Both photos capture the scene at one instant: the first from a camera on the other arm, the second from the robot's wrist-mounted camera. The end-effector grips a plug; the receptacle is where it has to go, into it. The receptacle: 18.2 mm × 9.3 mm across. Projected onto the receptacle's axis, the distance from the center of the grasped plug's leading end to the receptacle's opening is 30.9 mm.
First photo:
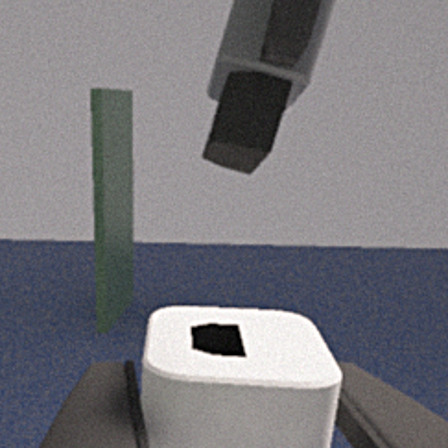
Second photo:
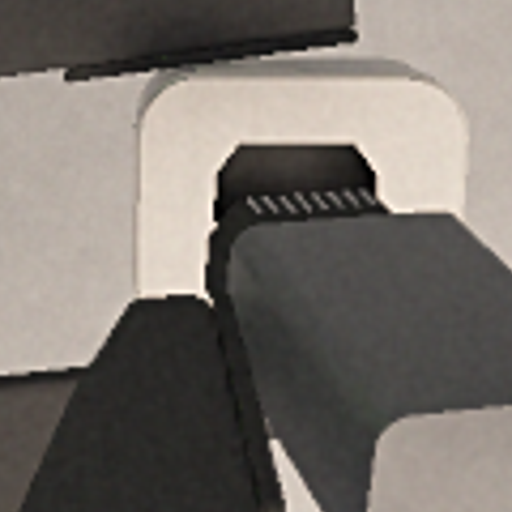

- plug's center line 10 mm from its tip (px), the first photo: x=251, y=93
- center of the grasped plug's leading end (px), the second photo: x=298, y=236

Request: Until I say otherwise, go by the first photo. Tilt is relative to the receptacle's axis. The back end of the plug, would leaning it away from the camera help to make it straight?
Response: No

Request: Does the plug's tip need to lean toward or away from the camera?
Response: It needs to lean away from the camera.
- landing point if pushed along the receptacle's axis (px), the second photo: x=273, y=181

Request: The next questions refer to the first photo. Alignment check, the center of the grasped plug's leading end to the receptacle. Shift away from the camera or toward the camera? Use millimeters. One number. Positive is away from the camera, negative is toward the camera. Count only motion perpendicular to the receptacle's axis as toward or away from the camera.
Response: 2.5

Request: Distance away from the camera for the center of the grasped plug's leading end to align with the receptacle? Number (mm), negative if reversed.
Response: 2.5
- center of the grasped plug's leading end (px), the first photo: x=232, y=158
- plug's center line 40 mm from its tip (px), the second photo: x=496, y=479
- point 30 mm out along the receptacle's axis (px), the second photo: x=324, y=237
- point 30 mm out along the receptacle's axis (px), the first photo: x=231, y=162
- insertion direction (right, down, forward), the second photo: [0.07, -0.24, 0.97]
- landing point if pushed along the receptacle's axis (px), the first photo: x=216, y=343
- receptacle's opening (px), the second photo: x=295, y=183
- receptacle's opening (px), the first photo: x=216, y=338
